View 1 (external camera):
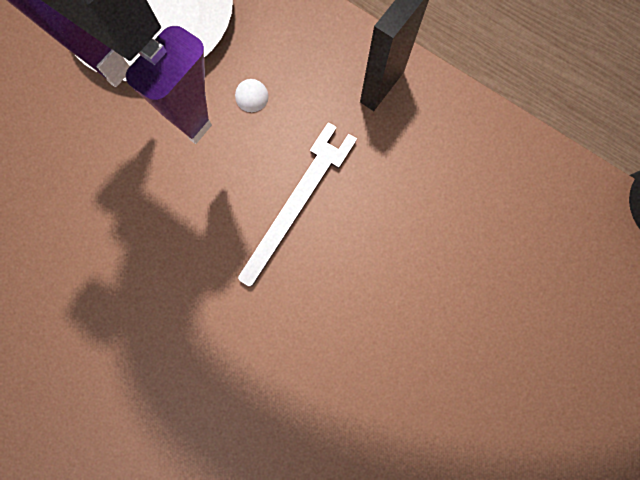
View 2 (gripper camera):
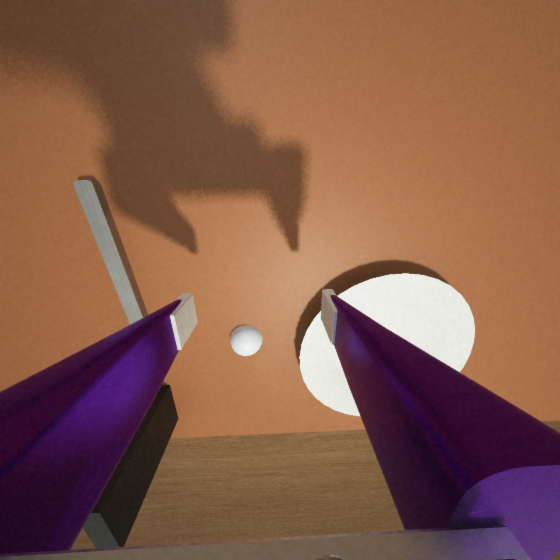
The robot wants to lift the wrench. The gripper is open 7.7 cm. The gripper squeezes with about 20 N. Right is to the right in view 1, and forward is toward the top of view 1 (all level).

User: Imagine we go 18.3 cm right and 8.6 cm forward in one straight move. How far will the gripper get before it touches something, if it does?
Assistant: About 13.5 cm
